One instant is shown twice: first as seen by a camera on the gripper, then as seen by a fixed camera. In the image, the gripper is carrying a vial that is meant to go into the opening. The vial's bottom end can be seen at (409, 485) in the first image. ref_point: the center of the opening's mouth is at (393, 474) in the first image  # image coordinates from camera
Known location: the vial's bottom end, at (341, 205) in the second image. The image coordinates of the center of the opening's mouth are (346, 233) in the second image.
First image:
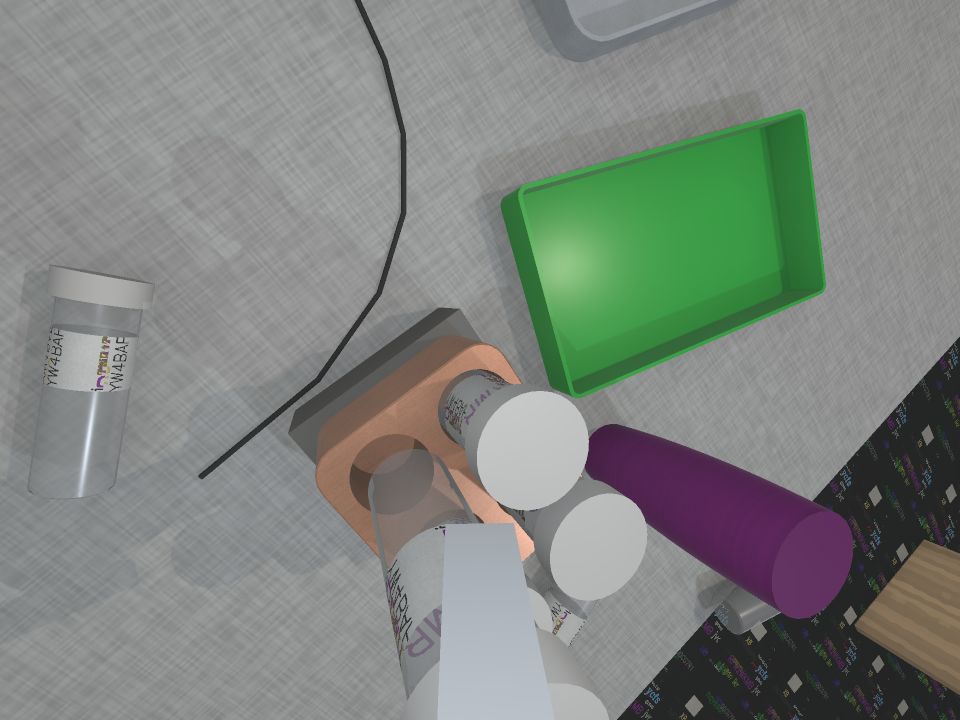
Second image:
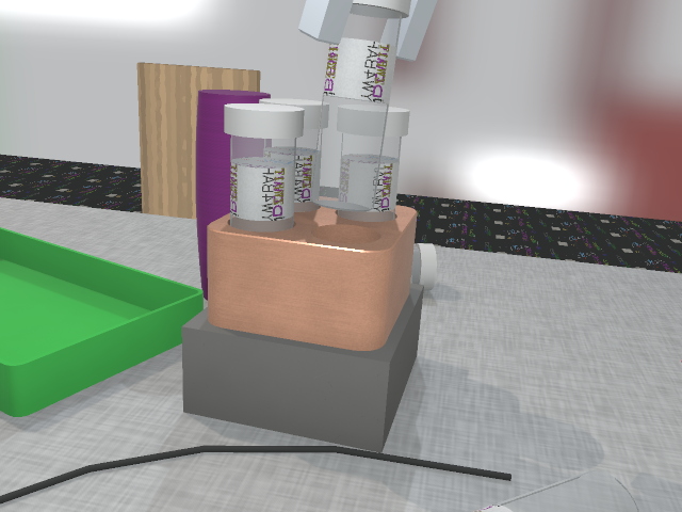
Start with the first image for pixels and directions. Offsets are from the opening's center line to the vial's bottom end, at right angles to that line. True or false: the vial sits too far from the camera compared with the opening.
True
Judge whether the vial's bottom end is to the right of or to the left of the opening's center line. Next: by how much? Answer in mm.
Right, 4 mm
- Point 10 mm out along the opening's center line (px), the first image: (397, 485)
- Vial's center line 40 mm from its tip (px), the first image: (437, 561)
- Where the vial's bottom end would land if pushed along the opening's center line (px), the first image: (404, 473)
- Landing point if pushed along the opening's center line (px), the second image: (340, 231)
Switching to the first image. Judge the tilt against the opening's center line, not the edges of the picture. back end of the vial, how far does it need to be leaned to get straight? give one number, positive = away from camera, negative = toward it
-6.0°
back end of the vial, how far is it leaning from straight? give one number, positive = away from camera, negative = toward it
+6.0°
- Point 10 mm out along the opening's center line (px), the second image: (347, 211)
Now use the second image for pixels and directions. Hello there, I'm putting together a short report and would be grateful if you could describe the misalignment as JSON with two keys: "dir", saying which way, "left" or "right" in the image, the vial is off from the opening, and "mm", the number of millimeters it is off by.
{"dir": "left", "mm": 3}
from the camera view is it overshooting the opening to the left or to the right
to the left
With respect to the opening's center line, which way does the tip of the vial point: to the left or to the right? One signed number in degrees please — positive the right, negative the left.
-4.1
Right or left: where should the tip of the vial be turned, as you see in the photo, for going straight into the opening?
right
